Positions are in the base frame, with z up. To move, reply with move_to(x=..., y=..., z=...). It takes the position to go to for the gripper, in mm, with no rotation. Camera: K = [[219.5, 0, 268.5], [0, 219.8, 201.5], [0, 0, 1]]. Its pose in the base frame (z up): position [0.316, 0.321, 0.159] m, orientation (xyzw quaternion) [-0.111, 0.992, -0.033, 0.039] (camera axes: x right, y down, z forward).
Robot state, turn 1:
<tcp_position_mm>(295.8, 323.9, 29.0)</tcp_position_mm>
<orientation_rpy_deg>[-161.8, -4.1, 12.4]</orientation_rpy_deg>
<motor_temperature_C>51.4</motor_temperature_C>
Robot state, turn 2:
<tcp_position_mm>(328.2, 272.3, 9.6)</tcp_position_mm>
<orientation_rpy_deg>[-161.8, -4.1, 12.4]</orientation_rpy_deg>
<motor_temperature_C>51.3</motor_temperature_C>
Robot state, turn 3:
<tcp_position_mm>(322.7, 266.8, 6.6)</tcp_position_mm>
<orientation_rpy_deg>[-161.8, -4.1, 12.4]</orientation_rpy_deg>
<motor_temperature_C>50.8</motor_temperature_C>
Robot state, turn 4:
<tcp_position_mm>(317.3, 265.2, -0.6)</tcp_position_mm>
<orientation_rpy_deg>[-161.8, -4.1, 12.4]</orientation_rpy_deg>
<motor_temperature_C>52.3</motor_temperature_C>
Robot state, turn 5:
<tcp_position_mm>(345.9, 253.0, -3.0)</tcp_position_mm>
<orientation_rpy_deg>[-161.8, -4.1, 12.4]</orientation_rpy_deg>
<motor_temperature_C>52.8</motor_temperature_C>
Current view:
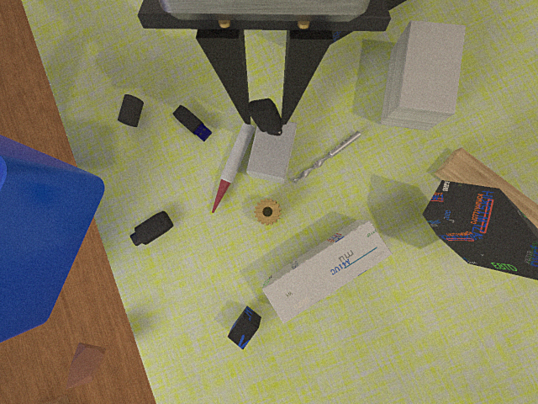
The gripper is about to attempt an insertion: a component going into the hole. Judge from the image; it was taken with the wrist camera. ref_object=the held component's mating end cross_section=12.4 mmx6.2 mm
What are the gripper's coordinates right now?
(345.9, 253.0, -3.0)
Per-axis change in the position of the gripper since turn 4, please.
(28.6, -12.2, -2.4)
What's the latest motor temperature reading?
52.8 C
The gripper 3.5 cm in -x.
move_to(x=310.9, y=253.0, z=-3.0)
